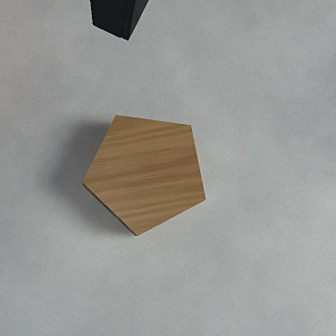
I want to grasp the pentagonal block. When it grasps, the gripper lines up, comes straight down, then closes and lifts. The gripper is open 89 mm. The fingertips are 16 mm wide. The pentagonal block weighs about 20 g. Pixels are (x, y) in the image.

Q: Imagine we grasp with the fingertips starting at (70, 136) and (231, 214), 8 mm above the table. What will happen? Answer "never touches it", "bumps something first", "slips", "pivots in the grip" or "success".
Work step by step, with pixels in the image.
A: Way in: clear.
The fingers overlap it by 6 mm from their tips.
Width at the pads: 56 mm
Once gripped, the pads press on it head-on.
Weight: about 20 g
Center of mass: (144, 173), 3 mm horizontally from the middle of where it's gripped
The pads can hold that.
Answer: success
